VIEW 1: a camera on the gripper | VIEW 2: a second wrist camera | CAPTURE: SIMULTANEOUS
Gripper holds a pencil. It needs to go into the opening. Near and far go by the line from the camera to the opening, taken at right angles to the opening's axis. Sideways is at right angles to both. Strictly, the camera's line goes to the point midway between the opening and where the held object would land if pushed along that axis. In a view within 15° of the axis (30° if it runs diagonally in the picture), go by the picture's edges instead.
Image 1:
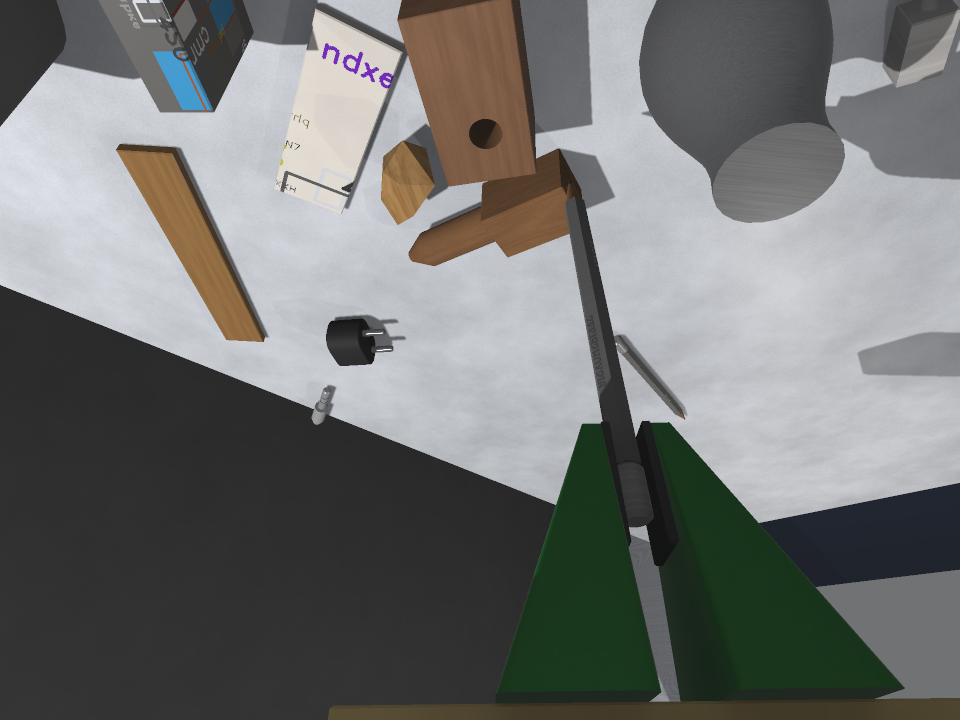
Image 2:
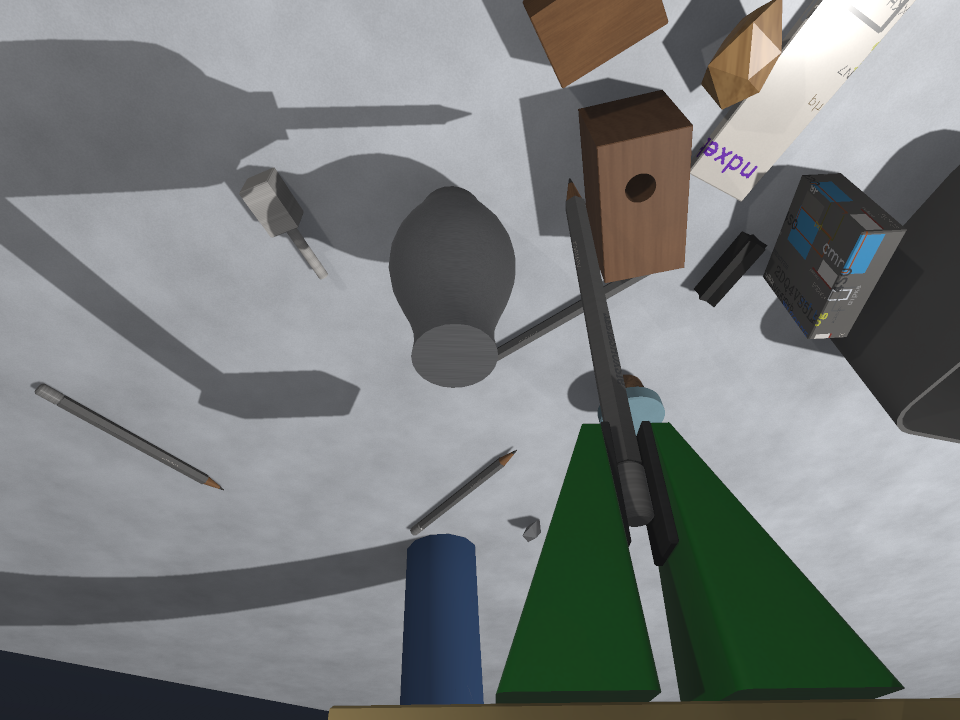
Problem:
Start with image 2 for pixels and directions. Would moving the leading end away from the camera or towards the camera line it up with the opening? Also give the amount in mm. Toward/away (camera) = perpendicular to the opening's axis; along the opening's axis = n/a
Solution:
25.3 mm away
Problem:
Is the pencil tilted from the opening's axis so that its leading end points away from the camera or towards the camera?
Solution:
Towards
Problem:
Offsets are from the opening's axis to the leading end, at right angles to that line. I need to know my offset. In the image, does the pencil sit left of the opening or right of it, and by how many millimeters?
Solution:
Left of it, 22.2 mm
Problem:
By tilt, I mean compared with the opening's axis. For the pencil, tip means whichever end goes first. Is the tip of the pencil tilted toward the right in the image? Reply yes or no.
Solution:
yes
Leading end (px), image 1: (569, 179)
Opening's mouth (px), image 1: (485, 134)
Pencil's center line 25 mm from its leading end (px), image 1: (577, 219)
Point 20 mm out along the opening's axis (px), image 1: (484, 168)
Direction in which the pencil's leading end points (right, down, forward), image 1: [-0.01, -0.77, 0.63]
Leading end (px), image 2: (569, 179)
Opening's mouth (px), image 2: (640, 188)
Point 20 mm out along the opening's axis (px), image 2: (654, 212)
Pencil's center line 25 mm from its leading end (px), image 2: (577, 219)
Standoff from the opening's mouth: 11.9 mm
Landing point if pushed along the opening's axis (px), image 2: (564, 165)
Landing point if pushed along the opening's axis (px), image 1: (568, 159)
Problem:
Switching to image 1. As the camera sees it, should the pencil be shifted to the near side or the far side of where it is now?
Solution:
the near side
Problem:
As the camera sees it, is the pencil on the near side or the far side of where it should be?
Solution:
the far side
